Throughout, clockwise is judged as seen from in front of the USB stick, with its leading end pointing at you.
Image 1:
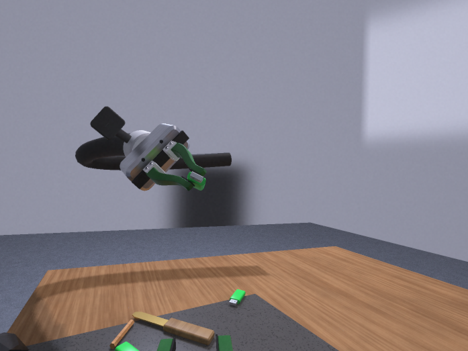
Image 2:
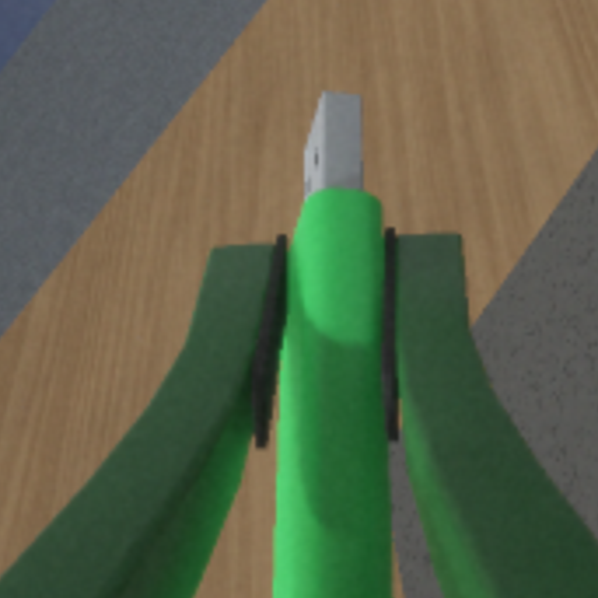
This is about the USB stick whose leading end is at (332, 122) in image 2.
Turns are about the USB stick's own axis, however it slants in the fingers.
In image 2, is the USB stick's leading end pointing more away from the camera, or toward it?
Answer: away
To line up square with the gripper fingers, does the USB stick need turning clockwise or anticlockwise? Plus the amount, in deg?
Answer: 16 deg clockwise
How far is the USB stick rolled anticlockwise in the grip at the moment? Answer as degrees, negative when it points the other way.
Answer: 16
